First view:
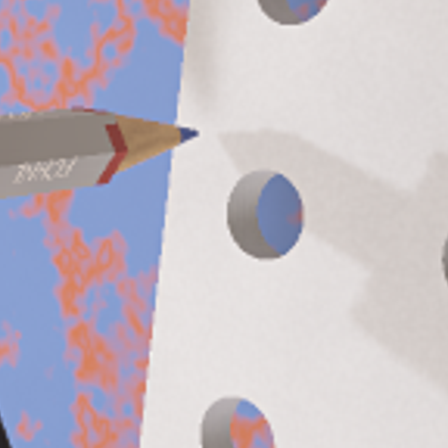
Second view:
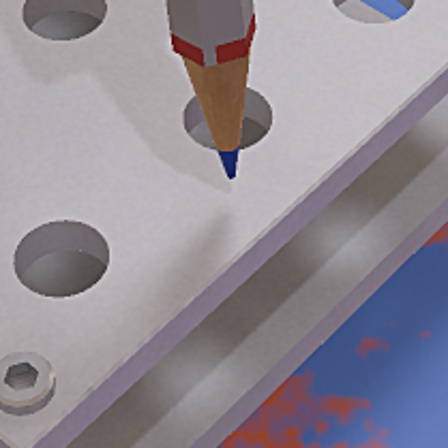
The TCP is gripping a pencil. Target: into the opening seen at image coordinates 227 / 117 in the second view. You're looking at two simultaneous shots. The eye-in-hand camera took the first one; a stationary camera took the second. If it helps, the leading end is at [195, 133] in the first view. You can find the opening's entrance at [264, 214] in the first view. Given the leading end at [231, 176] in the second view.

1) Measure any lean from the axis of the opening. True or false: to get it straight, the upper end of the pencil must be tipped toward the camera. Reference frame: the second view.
True
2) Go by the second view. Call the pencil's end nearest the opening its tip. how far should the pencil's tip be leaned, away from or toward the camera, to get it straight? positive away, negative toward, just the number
+7.3°
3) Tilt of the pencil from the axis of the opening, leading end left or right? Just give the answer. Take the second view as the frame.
right
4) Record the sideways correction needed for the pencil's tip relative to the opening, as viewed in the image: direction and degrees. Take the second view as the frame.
Left, 3.8°
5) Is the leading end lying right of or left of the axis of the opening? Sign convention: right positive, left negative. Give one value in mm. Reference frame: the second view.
0
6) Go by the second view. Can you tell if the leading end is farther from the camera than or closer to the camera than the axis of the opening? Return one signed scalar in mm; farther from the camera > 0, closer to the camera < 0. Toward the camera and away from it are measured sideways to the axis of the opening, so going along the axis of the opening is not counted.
-12
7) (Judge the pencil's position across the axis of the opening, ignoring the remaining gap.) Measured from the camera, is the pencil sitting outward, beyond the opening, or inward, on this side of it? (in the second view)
Inward
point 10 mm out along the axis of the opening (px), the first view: [204, 217]
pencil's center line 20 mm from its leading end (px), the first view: [89, 145]
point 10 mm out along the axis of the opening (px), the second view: [225, 58]
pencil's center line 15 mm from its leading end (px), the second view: [218, 72]
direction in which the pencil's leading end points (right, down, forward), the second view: [0.09, 0.80, 0.59]
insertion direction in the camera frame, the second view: [0.02, 0.73, 0.69]
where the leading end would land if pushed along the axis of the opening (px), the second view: [232, 195]
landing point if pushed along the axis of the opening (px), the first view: [214, 133]
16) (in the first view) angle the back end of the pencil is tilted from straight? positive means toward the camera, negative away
+7.2°
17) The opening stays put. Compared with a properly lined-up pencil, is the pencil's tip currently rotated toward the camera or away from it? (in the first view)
The tip is rotated 7.2° away from the camera.
